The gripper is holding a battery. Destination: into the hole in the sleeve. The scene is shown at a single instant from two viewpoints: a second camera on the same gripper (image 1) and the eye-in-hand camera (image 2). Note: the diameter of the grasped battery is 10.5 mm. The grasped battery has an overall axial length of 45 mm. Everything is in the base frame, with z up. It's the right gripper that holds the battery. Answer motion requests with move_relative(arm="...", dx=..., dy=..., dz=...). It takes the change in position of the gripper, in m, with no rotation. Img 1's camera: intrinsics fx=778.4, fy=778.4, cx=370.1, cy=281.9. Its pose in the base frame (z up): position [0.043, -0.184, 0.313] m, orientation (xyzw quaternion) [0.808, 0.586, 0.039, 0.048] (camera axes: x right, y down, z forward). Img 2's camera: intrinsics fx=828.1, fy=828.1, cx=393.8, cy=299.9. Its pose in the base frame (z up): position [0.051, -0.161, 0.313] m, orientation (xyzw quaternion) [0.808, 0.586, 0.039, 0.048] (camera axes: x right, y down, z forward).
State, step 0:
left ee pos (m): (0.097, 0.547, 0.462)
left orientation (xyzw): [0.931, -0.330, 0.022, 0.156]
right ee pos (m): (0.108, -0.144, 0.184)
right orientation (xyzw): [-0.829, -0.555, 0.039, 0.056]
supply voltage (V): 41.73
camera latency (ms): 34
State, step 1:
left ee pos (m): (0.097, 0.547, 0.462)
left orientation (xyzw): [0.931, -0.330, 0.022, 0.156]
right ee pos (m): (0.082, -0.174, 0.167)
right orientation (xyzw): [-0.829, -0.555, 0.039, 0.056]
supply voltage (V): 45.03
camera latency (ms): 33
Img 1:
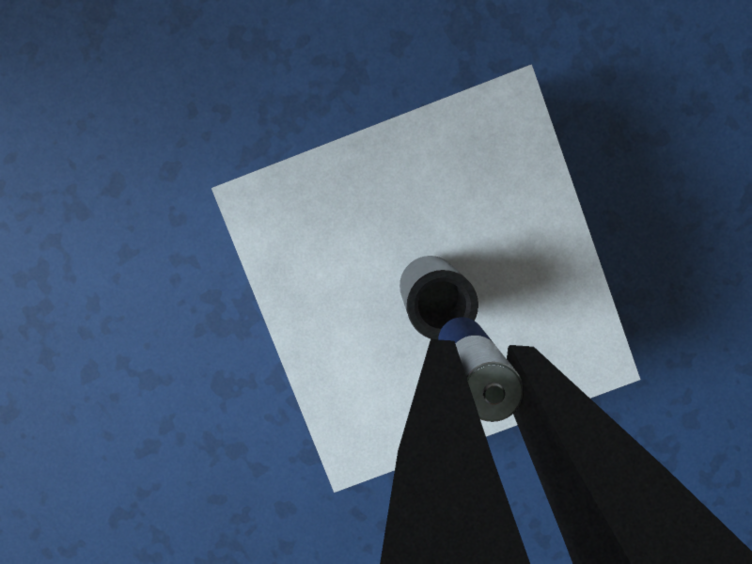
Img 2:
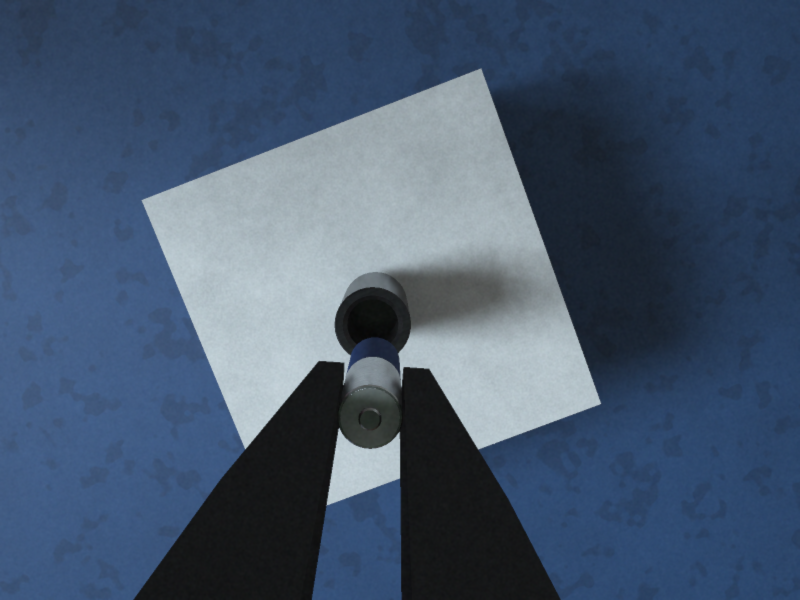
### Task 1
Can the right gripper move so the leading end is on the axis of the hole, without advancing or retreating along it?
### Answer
move_relative(arm="right", dx=-0.003, dy=0.000, dz=0.000)
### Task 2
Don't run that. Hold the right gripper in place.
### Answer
move_relative(arm="right", dx=0.000, dy=0.000, dz=0.000)
